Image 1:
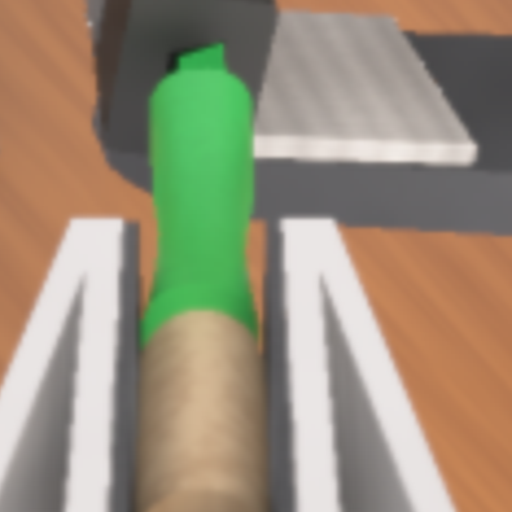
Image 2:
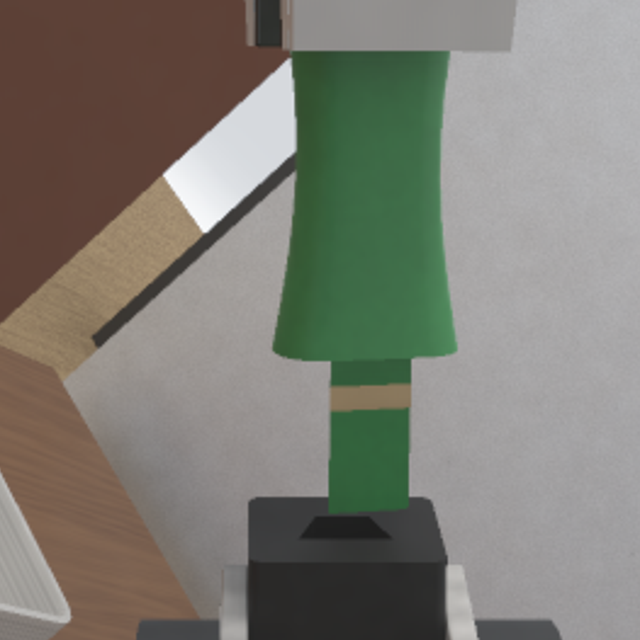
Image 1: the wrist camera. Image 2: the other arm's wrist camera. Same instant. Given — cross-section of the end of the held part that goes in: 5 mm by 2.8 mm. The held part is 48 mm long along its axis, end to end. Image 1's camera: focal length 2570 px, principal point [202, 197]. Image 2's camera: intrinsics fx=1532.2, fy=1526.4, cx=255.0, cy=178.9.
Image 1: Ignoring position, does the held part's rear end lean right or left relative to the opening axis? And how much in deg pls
5° left

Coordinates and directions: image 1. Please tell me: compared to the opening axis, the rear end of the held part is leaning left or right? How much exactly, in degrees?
5° left

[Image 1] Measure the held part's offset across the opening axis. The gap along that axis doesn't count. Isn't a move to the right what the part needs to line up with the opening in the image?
No

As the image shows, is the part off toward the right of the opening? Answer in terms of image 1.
Yes

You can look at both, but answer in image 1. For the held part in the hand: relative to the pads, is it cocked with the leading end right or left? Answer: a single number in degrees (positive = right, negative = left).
0

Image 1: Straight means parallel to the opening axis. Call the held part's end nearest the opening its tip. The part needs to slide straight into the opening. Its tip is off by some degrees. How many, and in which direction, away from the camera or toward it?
3 degrees, away from the camera.

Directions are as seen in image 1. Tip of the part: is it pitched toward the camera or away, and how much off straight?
Away, 3°

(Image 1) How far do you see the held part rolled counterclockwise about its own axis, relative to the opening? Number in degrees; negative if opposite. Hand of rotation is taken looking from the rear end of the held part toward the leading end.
+12

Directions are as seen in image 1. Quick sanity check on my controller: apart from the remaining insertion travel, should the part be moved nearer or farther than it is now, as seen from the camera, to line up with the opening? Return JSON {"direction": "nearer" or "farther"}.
{"direction": "farther"}

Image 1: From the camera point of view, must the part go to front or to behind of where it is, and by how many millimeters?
To behind, 0.9 mm
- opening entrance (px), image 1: [190, 78]
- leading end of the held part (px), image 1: [202, 77]
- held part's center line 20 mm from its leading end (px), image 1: [202, 244]
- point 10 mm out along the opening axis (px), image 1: [206, 160]
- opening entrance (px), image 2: [344, 527]
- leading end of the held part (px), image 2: [362, 504]
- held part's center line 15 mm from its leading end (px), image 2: [366, 262]
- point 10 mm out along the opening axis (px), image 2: [346, 373]
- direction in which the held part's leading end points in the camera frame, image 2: [-0.01, 0.99, 0.11]
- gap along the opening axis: 1.7 mm
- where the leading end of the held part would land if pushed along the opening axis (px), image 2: [361, 530]
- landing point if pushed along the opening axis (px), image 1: [199, 64]
